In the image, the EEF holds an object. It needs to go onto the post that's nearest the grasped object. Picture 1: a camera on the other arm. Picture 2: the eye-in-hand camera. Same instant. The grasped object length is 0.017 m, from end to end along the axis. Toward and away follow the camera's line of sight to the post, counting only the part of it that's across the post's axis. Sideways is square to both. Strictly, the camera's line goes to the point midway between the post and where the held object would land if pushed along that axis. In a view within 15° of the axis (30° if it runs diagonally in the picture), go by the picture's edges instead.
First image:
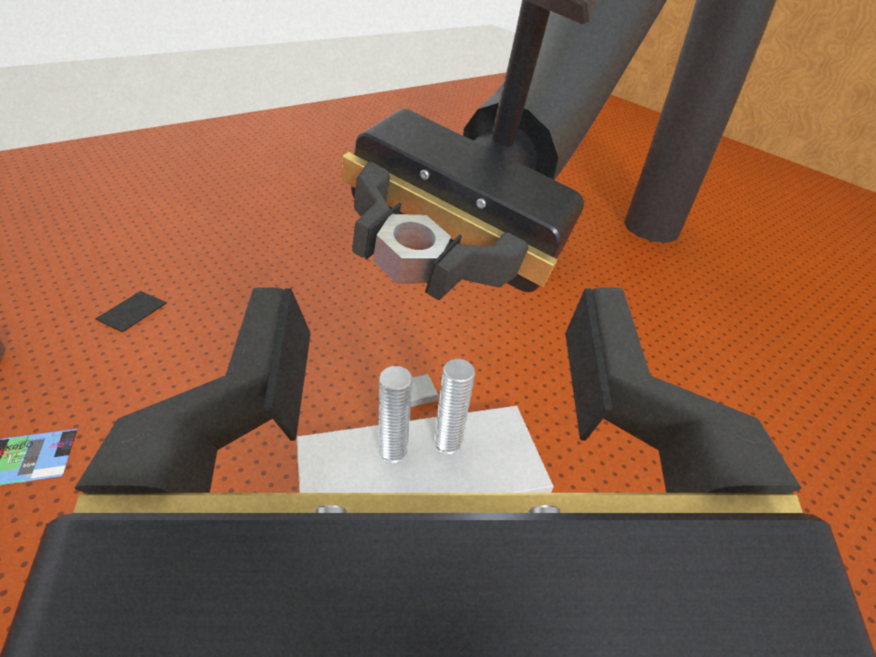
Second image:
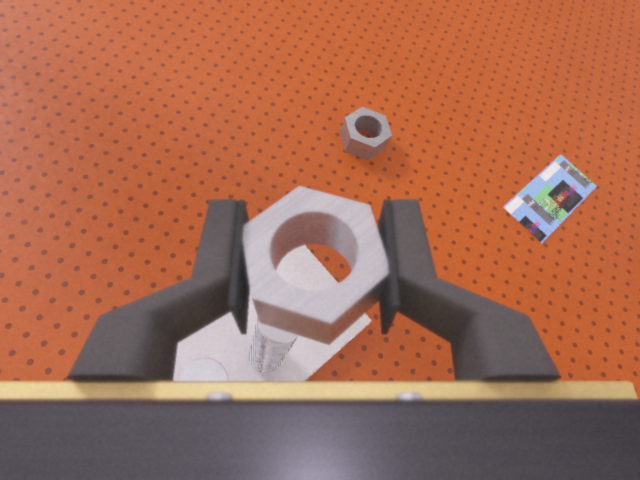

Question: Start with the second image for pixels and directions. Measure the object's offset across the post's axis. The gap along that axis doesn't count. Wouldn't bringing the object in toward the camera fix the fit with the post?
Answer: No
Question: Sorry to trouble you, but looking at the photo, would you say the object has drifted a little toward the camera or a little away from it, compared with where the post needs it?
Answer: toward
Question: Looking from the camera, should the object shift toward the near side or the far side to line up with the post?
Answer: Far side
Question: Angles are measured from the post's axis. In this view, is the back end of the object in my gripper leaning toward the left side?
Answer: Yes
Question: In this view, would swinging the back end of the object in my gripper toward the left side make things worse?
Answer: Yes
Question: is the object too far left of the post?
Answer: no
